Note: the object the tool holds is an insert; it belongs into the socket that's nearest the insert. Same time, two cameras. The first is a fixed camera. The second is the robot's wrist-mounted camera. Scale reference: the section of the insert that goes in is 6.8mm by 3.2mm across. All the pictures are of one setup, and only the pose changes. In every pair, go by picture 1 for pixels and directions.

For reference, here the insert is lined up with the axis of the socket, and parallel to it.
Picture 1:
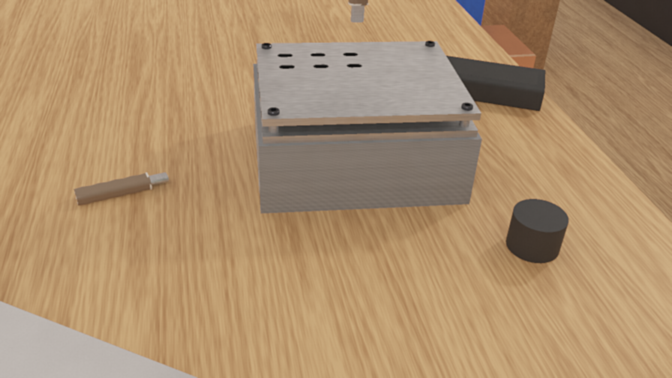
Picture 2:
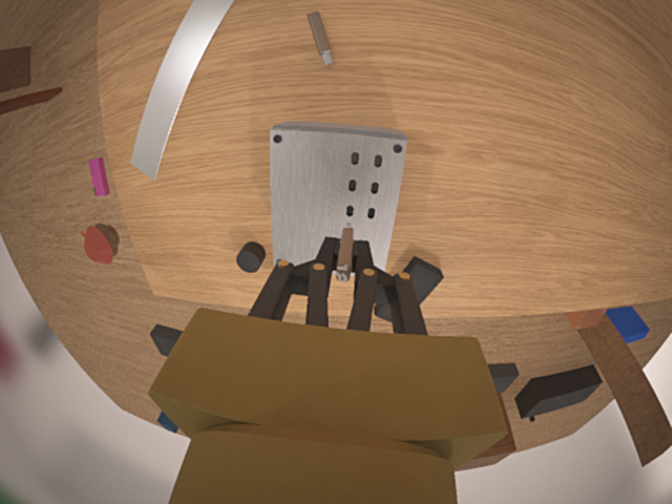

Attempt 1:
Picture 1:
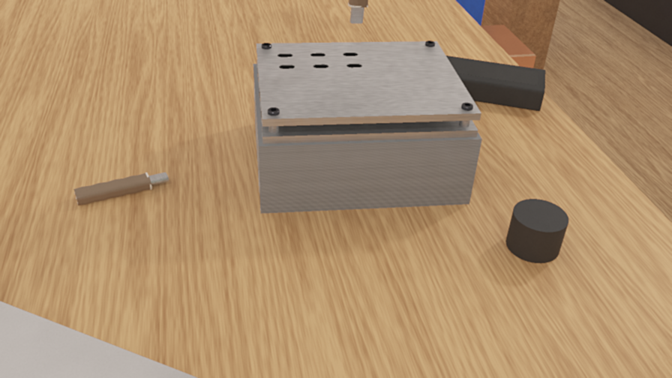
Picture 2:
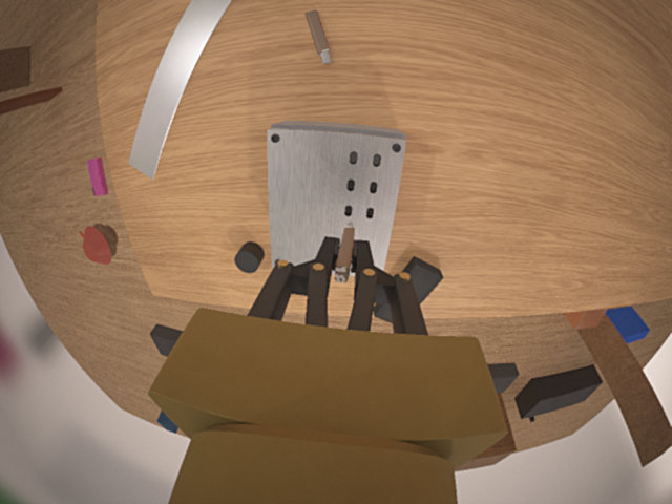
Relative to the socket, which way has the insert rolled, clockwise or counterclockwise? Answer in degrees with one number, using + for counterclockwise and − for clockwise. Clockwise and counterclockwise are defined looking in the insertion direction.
0.0
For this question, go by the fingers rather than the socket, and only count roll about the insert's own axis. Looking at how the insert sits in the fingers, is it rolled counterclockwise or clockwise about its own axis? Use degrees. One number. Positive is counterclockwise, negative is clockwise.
0.0
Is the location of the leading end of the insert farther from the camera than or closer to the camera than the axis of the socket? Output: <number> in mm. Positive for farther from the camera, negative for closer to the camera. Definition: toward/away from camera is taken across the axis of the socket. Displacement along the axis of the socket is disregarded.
2.1
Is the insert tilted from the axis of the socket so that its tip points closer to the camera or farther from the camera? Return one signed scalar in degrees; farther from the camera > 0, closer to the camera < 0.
1.9
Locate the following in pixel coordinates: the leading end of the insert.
[356, 22]
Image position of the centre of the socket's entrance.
[354, 65]
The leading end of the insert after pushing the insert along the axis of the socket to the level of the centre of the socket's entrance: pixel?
[353, 63]
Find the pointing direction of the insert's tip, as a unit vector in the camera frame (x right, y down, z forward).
[-0.08, 0.79, 0.61]
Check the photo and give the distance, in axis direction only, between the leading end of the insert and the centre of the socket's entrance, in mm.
23.3

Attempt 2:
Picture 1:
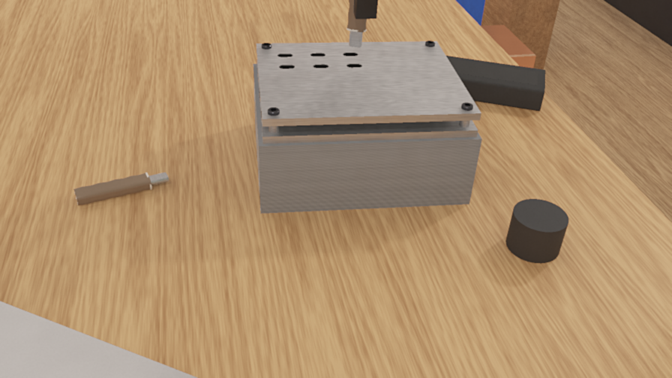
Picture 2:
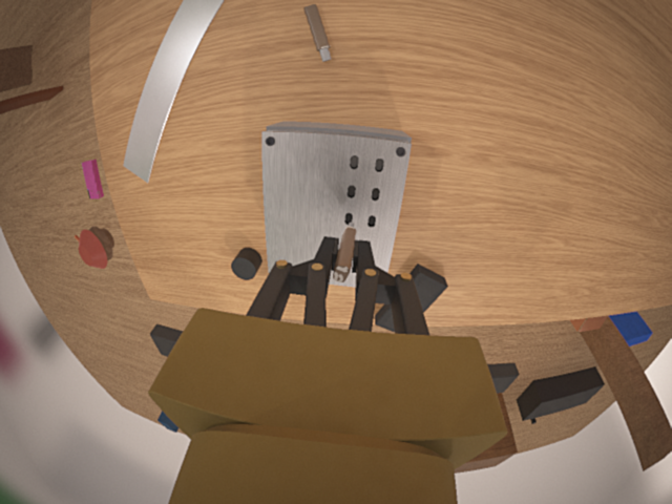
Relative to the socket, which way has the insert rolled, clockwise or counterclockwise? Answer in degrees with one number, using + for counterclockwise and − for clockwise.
-16.9
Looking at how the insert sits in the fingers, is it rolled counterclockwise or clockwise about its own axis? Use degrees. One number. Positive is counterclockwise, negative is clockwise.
-16.9
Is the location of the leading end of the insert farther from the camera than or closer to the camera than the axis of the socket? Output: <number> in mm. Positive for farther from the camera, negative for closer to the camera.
1.7
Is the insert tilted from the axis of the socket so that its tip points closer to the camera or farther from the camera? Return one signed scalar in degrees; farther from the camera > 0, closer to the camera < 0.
1.9
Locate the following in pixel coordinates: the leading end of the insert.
[355, 45]
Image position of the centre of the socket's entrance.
[354, 65]
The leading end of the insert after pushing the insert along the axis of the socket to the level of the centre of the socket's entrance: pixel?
[354, 64]
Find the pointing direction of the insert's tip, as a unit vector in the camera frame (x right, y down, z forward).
[-0.06, 0.79, 0.61]
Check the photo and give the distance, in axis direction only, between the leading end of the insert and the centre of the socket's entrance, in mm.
10.6
